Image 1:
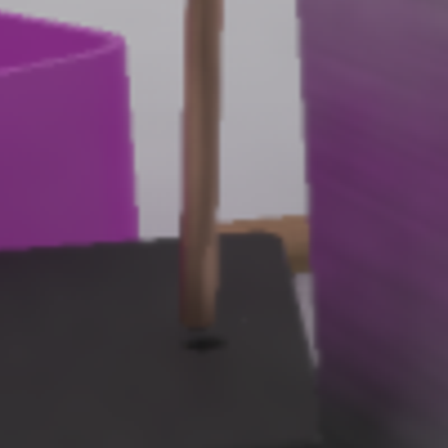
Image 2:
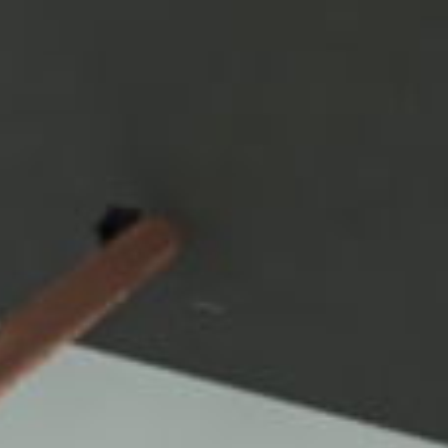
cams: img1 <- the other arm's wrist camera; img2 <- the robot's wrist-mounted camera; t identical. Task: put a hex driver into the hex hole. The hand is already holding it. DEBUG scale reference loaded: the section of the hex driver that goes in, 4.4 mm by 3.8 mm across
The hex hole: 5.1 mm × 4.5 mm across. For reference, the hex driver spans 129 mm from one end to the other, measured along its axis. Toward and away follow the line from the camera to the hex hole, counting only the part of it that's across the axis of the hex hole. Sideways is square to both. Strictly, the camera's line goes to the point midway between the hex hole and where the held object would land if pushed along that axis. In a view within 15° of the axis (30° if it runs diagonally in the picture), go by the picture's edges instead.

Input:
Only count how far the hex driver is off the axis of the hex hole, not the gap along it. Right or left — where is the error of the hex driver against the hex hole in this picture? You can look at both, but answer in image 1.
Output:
Left

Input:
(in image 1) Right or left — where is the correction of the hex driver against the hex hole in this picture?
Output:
Right

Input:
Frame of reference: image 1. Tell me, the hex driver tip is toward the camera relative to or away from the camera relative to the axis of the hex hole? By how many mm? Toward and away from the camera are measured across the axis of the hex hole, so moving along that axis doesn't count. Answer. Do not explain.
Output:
4.0 mm away

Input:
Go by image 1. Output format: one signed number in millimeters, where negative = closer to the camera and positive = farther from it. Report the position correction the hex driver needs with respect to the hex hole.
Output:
-4.0

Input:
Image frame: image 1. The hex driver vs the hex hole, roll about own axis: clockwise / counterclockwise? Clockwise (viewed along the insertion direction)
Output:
counterclockwise

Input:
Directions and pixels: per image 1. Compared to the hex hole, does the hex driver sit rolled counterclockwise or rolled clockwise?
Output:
counterclockwise

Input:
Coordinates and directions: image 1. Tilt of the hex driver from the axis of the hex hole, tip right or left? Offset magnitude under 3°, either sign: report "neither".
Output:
left
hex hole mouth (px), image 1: (204, 343)
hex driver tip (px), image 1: (196, 324)
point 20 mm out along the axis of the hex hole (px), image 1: (193, 176)
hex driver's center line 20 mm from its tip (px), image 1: (200, 158)
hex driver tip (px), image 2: (159, 237)
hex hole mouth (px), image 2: (120, 232)
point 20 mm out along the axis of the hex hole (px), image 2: (37, 276)
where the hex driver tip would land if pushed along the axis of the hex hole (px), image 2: (163, 234)
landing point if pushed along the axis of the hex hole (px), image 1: (197, 333)
